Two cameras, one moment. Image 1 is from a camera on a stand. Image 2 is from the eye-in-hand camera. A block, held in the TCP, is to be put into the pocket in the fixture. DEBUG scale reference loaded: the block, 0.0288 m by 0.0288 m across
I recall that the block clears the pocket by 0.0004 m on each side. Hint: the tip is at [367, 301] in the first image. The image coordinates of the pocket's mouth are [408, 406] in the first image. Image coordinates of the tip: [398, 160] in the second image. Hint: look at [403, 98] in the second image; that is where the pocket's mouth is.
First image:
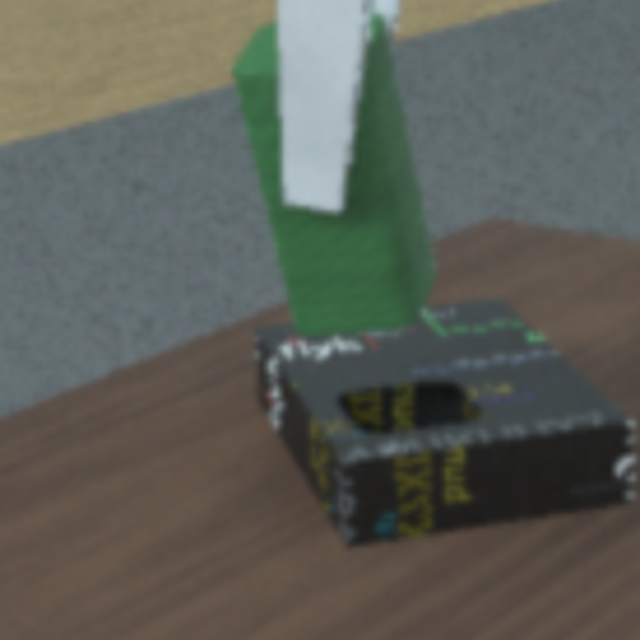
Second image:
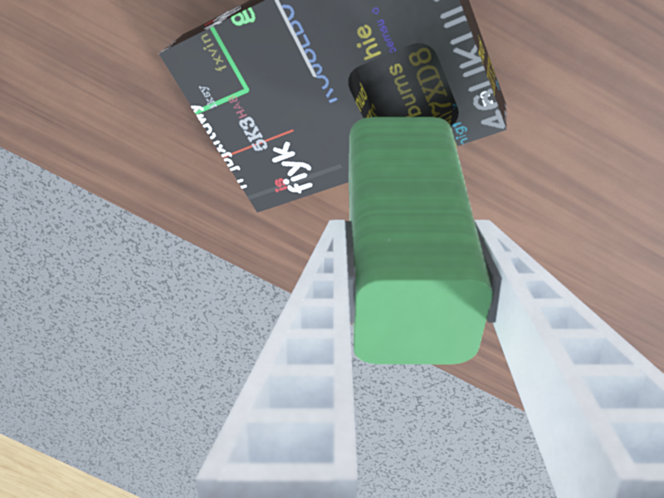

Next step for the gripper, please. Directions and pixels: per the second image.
Swing the block's back end 13° left and 4° towards the camera, pivoting on its tip. Roll it 27° counterclockwise, as seen from its back end. Move the block 3.8 mm left and 7.6 mm towards the camera. Then guide it straight in.
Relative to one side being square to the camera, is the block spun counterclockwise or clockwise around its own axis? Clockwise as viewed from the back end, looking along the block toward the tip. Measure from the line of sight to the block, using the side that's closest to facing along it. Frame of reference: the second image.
Clockwise
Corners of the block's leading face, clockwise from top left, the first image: [319, 274], [441, 264], [418, 329], [289, 339]
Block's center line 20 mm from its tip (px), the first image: [349, 221]
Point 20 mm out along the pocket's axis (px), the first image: [406, 321]
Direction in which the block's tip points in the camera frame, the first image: [0.15, 0.88, 0.45]
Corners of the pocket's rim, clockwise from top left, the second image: [341, 73], [429, 36], [464, 123], [379, 152]
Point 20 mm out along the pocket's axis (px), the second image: [394, 125]
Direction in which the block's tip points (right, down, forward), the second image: [0.00, -0.69, 0.73]
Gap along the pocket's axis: 25.4 mm
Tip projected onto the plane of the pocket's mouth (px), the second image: [408, 122]
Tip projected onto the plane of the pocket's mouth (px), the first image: [371, 408]
